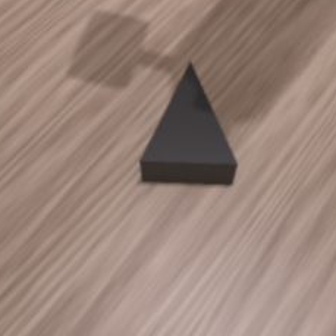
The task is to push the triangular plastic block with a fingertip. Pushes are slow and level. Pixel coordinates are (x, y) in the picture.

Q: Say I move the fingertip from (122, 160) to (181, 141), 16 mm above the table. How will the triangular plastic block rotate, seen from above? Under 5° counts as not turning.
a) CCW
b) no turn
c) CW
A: a
